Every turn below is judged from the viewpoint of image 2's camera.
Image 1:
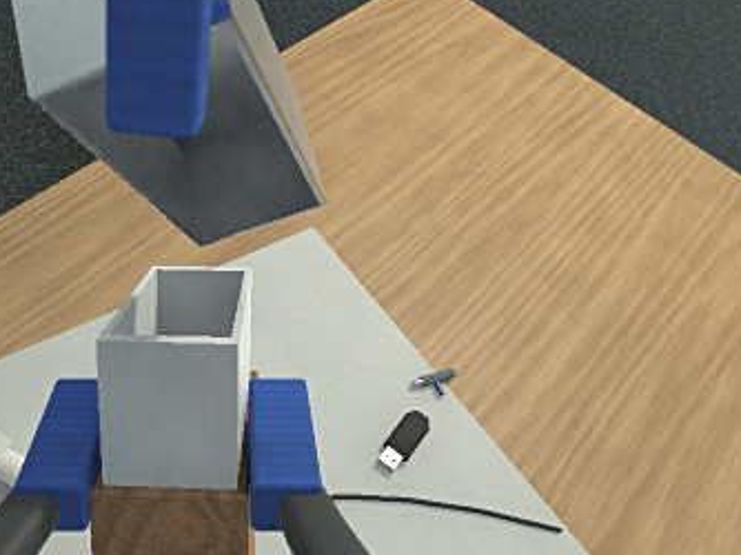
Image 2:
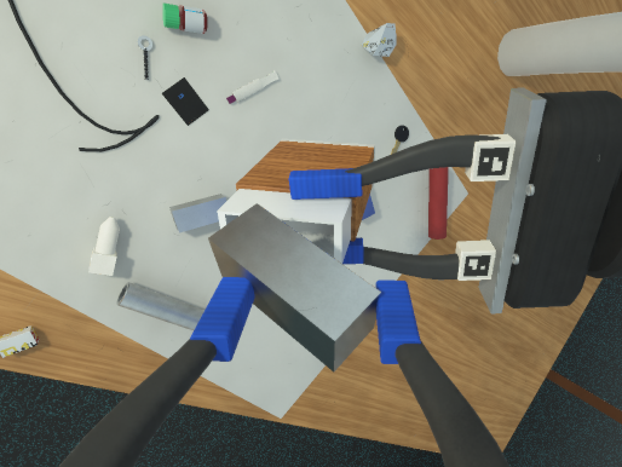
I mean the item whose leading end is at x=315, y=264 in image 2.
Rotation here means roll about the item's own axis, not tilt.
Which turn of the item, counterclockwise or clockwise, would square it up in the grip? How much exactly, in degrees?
Counterclockwise, 2°
